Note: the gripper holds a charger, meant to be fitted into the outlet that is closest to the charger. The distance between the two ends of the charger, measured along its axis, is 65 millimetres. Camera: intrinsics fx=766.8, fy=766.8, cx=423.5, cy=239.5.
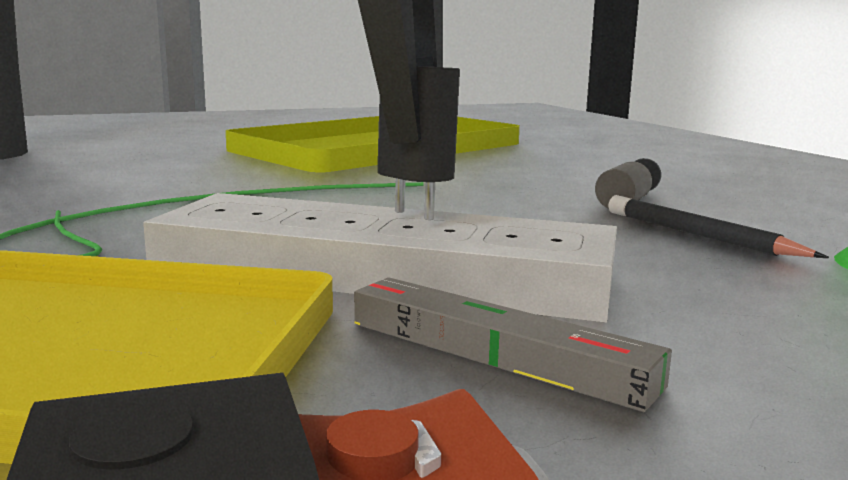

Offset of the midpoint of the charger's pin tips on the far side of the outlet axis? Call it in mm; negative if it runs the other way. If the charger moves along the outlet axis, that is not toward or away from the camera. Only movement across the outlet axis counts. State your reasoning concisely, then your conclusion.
Tip at (413, 215), outlet at (428, 228)
Gap along the axis ≈ 3.3 mm
Pushed straight in, it lands at (413, 222)
Its miss has a component of 5.6 px farther from the camera
Scale that way ≈ 0.57 px/mm
Offset = 5.6 / 0.57 = 9.8 mm
Answer: 9.8
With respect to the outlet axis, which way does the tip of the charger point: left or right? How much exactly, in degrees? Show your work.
Tip at (413, 215)
50 mm back along its center line: (418, 102)
If it were straight, that would be at (415, 103)
The difference has a component of 2.7 px right
At about 2.32 px/mm, that's 2.7 / 2.32 = 1.2 mm
Its tail end leans asin(1.2 / 50) = 1° that way, so its tip points left
Answer: Left, 1°
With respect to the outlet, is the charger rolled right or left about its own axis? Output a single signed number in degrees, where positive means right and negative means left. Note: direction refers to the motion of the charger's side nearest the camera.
-30
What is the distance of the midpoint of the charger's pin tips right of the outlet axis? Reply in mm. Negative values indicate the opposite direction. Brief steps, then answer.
Tip at (413, 215), outlet at (428, 228)
Gap along the axis ≈ 3.3 mm
Pushed straight in, it lands at (413, 222)
Its miss has a component of 15.1 px left
Scale that way ≈ 2.26 px/mm
Offset = 15.1 / 2.26 = 6.7 mm
Answer: -6.7
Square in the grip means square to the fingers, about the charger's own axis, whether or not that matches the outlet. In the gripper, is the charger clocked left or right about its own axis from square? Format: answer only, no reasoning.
Left
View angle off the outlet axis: 75°
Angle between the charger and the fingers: 9°
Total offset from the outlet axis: 11.9 mm
